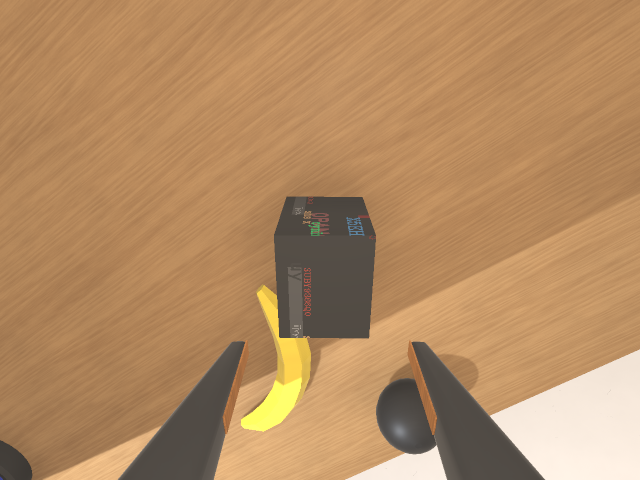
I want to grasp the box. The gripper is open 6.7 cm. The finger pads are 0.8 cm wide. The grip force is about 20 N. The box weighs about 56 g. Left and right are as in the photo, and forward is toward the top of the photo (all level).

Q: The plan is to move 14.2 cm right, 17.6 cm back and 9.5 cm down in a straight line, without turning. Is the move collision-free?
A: No.
